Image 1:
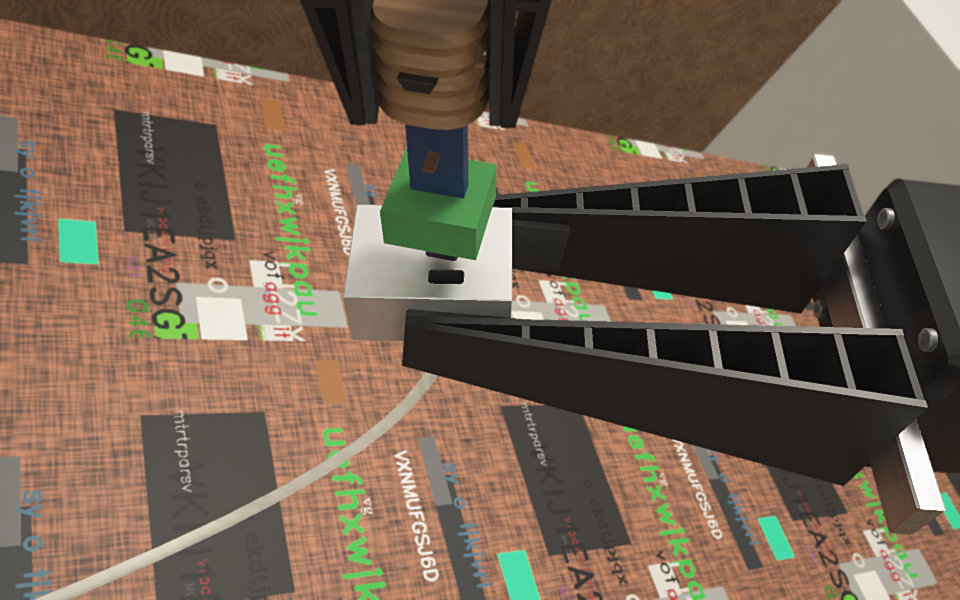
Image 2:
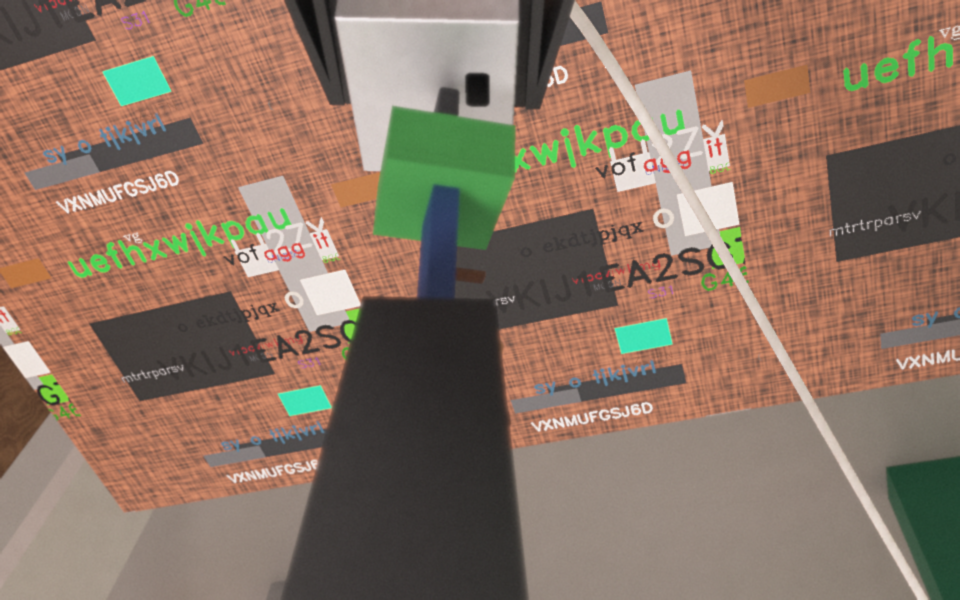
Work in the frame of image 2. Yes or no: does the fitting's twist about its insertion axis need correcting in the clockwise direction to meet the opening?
No

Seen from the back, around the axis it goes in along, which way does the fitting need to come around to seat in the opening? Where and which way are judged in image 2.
Counterclockwise

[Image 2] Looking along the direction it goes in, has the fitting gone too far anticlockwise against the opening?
No

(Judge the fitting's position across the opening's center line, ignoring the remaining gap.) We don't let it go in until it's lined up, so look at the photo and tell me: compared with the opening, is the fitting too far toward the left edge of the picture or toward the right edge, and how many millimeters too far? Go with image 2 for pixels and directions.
Toward the left edge, 4.8 mm

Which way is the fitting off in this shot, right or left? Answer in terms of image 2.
It's off to the left.

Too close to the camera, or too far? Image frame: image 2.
Too far.

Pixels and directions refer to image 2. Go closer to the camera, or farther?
Closer.

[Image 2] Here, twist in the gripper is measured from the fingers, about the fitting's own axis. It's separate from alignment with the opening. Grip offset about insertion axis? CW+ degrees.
+12°

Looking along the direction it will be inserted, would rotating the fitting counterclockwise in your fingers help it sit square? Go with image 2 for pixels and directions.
Yes
